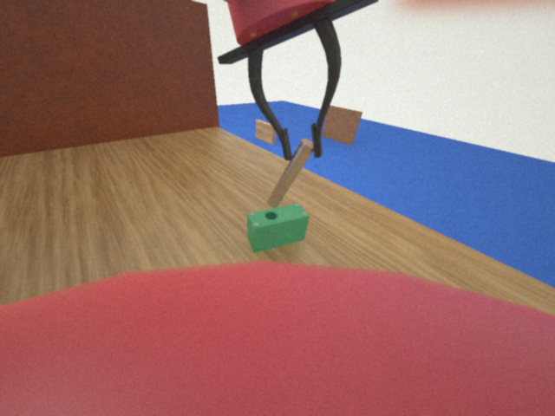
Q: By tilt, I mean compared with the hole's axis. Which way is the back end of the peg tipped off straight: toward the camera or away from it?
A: The back end is tipped toward the camera.

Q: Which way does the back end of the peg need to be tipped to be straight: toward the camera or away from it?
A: The back end needs to be tipped away from the camera.

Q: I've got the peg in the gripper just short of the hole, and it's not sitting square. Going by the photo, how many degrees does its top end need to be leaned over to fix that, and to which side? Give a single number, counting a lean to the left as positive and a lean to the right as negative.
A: 20°

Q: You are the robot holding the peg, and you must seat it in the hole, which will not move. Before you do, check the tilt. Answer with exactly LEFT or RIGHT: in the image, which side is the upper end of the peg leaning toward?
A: RIGHT

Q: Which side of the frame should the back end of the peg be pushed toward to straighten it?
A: Left
